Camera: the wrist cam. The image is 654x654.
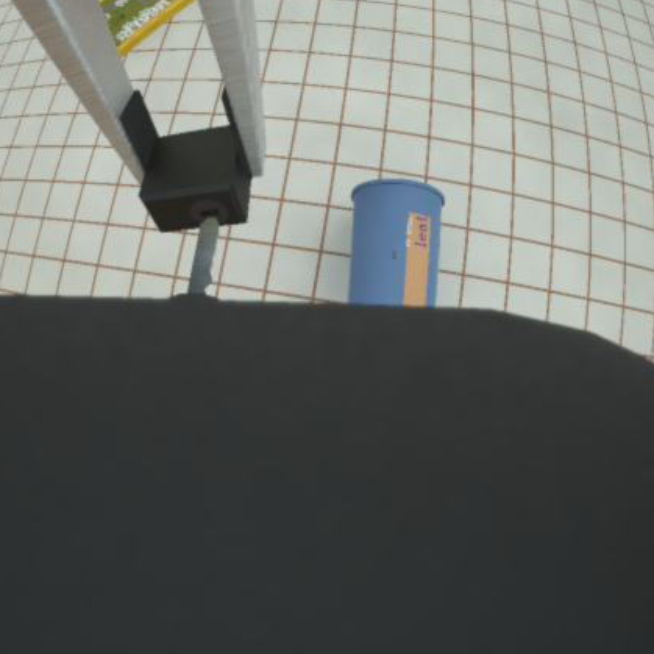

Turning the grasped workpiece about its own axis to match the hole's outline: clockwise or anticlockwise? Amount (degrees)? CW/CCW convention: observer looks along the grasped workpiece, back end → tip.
Unclear from this view: probably between 2° clockwise and 27° anticlockwise. A closer look or another angle would help.
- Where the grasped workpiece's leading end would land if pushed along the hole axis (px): (214, 207)
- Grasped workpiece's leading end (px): (212, 220)
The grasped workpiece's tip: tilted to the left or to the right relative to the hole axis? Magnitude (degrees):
Right, 2°
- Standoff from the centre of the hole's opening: 5 mm
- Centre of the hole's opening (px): (209, 212)
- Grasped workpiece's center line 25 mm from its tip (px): (199, 290)
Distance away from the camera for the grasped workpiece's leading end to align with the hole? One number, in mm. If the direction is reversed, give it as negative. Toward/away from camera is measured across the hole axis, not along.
3
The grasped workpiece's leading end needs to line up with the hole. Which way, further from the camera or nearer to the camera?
Further
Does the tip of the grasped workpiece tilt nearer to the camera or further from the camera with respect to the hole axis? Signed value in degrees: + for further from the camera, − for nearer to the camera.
-1
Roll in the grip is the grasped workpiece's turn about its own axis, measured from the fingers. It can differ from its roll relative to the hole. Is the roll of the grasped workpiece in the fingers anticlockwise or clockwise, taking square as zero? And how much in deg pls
Hard to tell from this view: probably between 13° clockwise and 16° anticlockwise. I'd look again from closer, or from another side.
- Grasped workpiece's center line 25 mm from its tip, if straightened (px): (201, 290)
